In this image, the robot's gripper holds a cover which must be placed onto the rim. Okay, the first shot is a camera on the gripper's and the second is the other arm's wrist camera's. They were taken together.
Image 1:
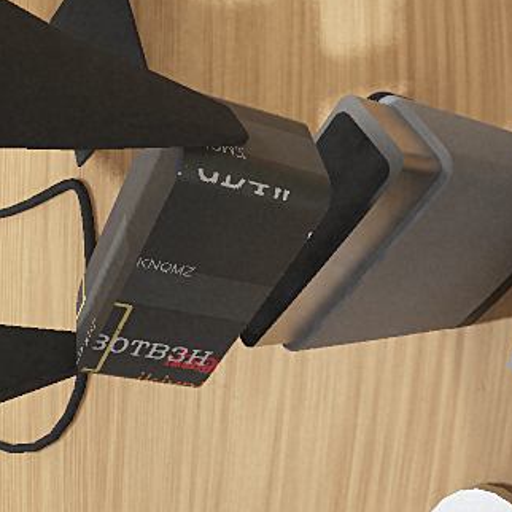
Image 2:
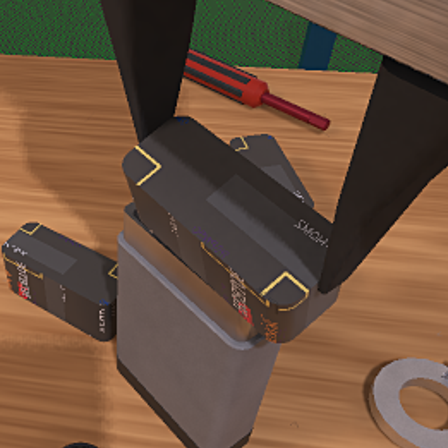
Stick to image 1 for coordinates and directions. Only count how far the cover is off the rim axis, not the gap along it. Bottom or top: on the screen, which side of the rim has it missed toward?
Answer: bottom
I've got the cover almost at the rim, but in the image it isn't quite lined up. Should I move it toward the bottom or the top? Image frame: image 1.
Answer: top
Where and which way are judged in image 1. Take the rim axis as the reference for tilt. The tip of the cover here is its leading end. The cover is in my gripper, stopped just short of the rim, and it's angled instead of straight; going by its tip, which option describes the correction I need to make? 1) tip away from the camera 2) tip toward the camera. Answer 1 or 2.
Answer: 1
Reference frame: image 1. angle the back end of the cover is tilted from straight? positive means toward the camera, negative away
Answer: -16°
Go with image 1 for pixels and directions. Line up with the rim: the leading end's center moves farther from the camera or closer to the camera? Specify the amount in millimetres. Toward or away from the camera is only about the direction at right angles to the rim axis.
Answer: closer, 7.3 mm
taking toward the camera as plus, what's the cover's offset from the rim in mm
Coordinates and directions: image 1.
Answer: -7.3 mm
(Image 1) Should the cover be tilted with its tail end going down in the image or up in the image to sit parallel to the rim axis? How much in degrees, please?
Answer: down, 11 deg
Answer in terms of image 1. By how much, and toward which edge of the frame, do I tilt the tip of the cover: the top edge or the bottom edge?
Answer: 11° toward the top edge
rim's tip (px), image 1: x=296, y=229
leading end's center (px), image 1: x=246, y=265
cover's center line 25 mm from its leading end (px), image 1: x=121, y=240
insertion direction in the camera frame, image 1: [0.85, 0.00, 0.52]
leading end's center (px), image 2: x=231, y=249
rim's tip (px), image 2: x=203, y=244
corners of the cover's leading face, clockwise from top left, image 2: x=132, y=213, x=191, y=164, x=347, y=292, x=279, y=351
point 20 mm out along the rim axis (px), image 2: x=210, y=192
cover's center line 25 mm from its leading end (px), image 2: x=226, y=201
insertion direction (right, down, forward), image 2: [0.05, 0.68, 0.74]
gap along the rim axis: 6.1 mm
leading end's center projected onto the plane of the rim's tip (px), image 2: x=228, y=264
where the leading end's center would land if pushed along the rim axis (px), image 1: x=269, y=265
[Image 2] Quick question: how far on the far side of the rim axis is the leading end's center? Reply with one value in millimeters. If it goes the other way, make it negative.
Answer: -6.2
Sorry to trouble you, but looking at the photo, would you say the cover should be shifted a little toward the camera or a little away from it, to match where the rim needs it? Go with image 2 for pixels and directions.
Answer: away
